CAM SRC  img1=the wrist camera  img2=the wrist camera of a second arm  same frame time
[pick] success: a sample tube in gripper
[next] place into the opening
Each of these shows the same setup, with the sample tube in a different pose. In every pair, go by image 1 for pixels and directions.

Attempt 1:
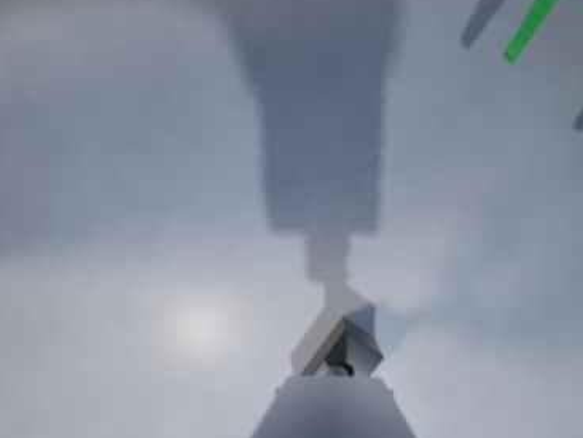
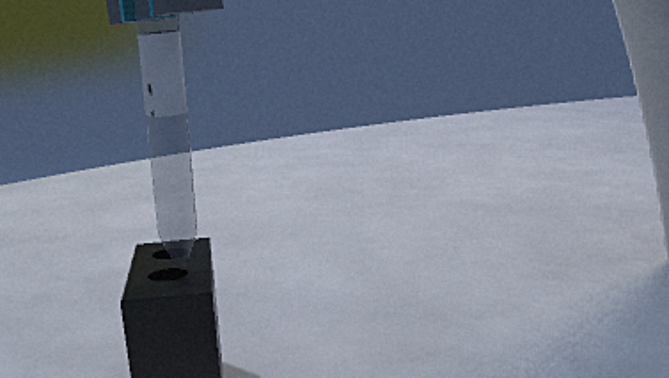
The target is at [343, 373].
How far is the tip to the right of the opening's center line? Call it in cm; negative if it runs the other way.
-0.4
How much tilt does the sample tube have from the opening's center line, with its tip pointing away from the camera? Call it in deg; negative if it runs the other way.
2
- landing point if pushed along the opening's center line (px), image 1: [336, 370]

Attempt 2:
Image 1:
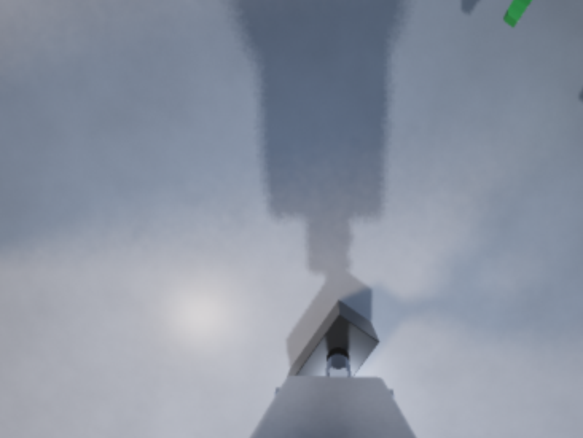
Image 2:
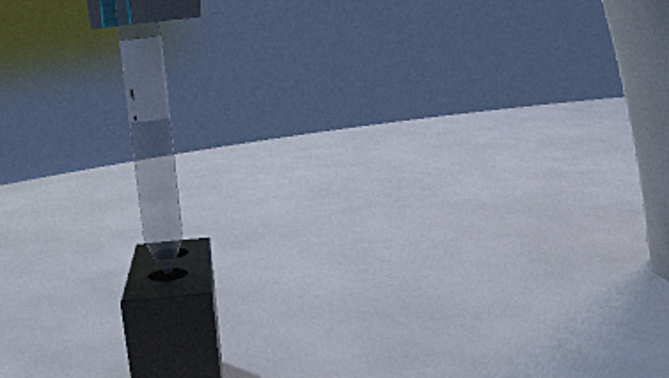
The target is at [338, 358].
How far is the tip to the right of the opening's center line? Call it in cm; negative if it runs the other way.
0.0
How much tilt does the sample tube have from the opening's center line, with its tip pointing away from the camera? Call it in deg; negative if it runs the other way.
0
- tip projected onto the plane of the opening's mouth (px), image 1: [338, 358]

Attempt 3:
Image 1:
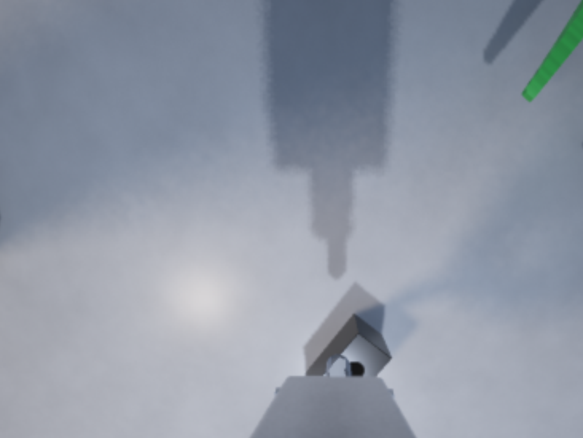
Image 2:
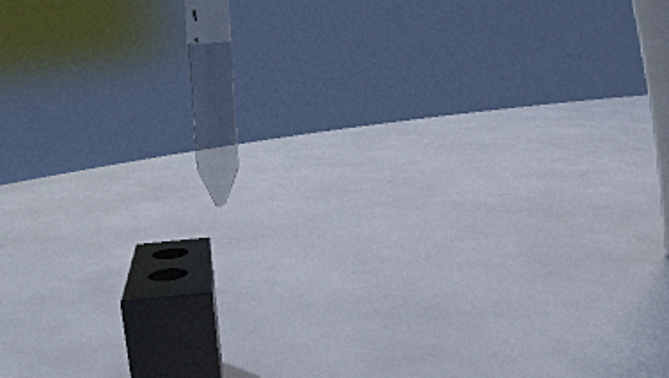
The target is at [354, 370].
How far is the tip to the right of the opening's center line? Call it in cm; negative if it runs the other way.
-0.9
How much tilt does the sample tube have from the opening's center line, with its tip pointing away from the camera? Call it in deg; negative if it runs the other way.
3
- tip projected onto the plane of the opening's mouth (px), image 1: [337, 345]

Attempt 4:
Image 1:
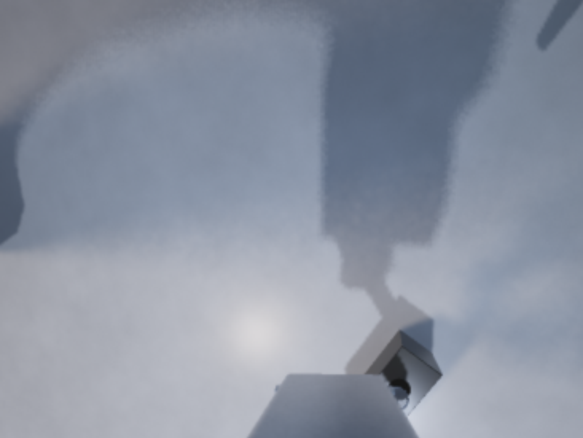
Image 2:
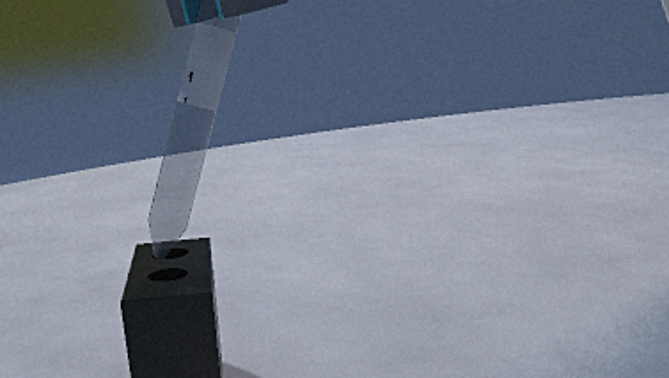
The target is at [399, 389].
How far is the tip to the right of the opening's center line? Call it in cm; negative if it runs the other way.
0.2
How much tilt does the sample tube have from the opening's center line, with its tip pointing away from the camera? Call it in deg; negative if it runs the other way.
10
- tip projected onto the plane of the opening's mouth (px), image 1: [402, 390]

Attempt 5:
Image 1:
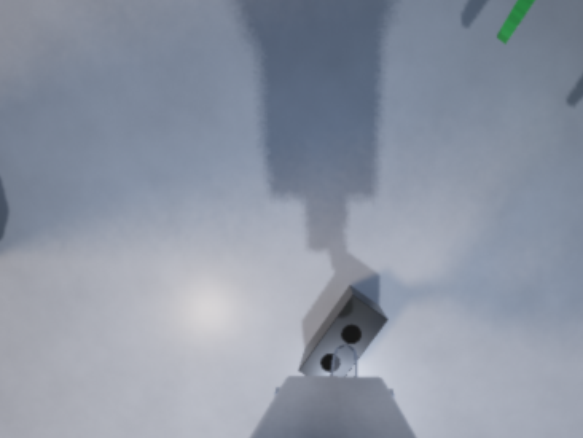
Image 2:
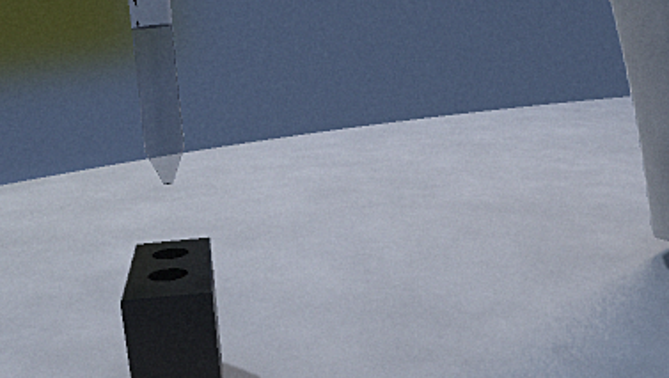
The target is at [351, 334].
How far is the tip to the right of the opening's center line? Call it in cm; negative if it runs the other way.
-0.4
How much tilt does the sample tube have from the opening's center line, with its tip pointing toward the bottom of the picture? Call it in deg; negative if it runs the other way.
-4
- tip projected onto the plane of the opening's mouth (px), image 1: [344, 335]

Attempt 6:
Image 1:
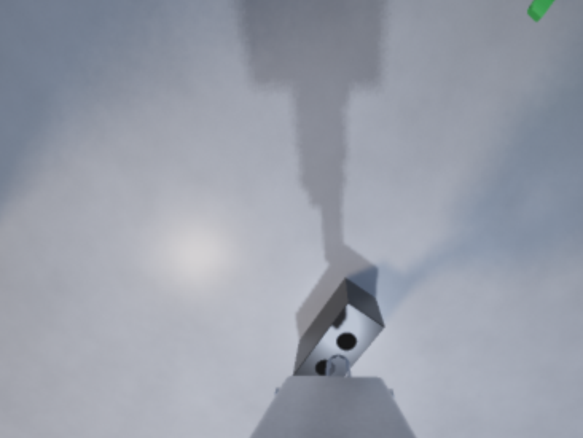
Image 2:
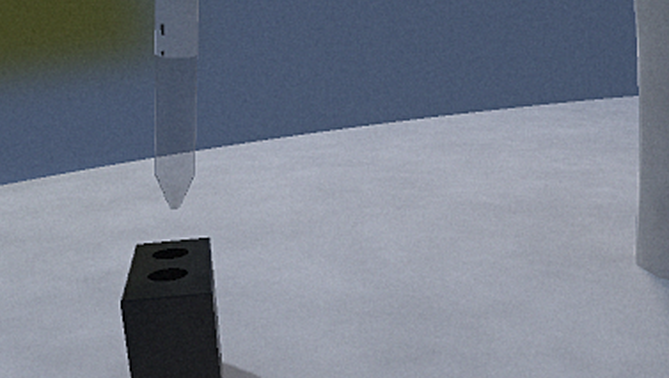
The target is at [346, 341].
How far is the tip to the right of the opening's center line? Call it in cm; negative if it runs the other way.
-0.5
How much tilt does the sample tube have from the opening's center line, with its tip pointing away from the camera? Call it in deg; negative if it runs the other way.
11
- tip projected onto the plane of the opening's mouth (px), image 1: [337, 341]
